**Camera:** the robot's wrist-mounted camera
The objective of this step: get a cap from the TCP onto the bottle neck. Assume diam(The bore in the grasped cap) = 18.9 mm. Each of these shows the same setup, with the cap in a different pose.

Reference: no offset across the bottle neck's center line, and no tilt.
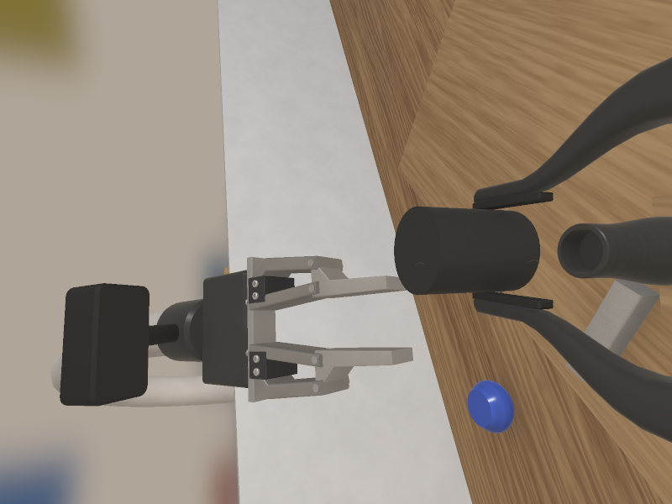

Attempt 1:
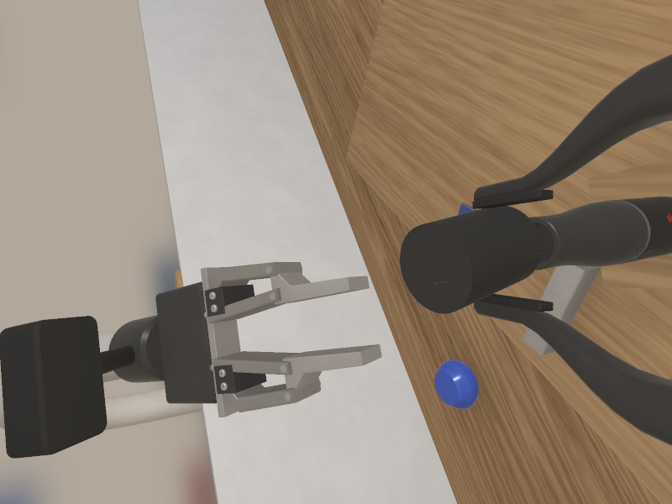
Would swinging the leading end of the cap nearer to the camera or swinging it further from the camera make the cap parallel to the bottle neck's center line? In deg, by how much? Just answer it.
7° nearer
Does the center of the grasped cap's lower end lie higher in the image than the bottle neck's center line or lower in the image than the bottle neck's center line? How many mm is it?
1 mm higher
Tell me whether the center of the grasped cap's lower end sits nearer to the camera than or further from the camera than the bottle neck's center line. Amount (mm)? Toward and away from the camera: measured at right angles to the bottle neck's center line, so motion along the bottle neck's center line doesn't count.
4 mm nearer
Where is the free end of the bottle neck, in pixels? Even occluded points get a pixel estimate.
(533, 243)

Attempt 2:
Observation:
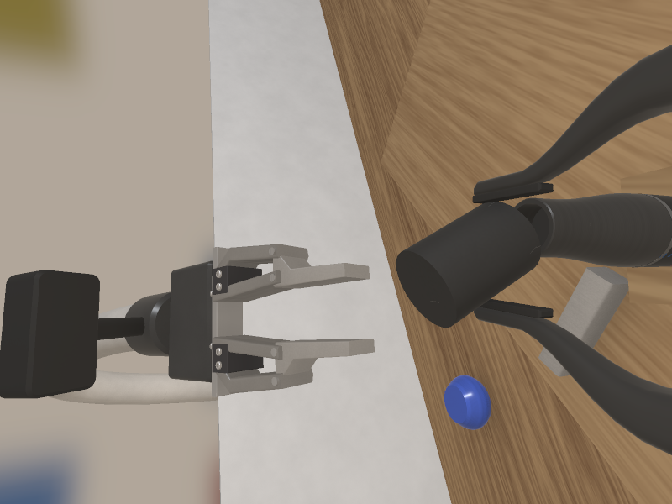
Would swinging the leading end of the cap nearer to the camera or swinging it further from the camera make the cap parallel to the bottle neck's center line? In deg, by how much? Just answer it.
2° nearer
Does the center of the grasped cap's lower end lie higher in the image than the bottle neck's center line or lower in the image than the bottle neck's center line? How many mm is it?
3 mm lower
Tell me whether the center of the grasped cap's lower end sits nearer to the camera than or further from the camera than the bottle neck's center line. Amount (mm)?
1 mm further
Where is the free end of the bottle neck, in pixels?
(528, 227)

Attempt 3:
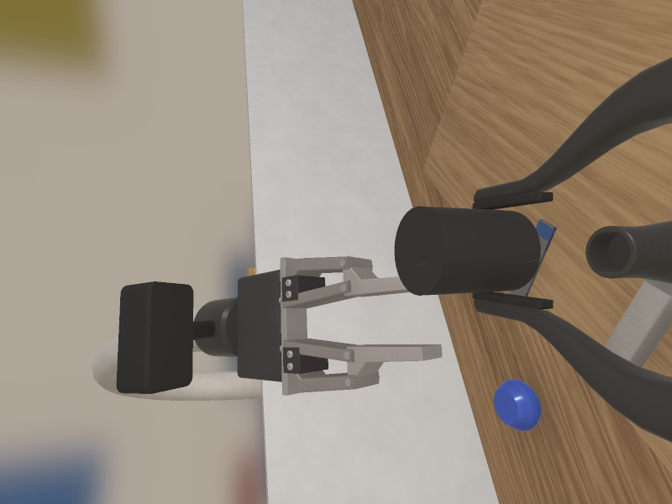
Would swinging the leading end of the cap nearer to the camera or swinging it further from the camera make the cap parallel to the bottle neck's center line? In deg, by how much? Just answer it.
5° nearer
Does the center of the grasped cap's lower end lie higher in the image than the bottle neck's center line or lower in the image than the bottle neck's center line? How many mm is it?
0 mm
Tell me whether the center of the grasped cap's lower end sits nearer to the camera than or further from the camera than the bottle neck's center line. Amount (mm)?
3 mm nearer
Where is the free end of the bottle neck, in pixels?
(608, 252)

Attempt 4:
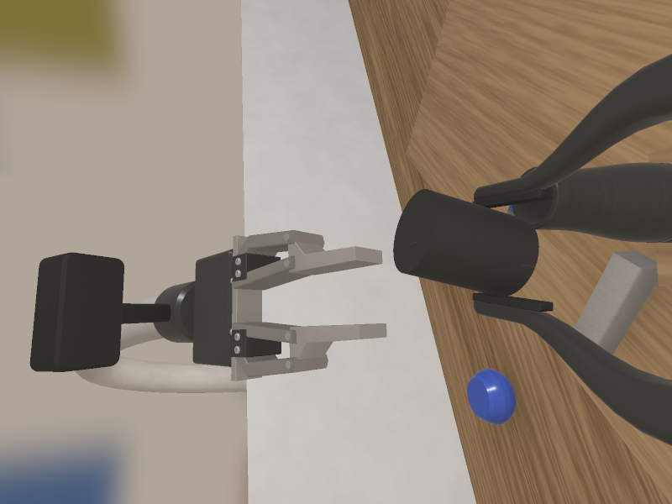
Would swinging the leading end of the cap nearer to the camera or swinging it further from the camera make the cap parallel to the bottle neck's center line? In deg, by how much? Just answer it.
1° further
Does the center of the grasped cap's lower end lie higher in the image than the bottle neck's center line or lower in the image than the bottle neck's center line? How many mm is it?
17 mm lower
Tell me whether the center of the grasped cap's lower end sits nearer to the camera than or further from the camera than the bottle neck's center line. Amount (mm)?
3 mm further
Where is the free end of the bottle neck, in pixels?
(532, 198)

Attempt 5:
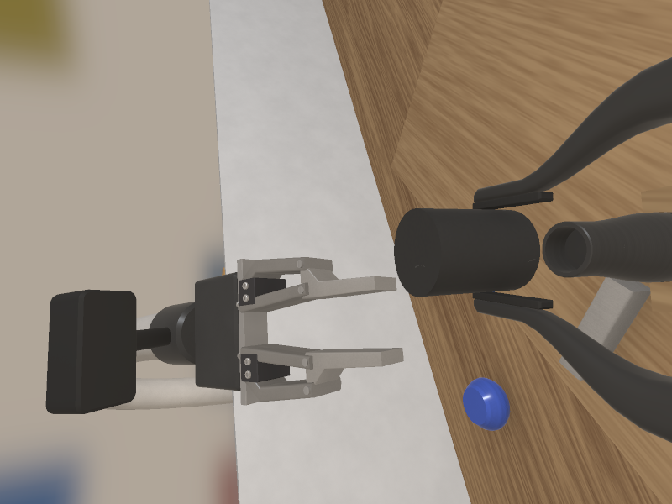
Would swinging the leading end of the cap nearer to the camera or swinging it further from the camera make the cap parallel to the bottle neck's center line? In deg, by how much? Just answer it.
0°
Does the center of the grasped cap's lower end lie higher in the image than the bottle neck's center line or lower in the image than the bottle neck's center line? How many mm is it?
0 mm
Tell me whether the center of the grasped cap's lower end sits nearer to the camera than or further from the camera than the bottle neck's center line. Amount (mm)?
0 mm
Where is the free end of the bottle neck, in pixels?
(564, 249)
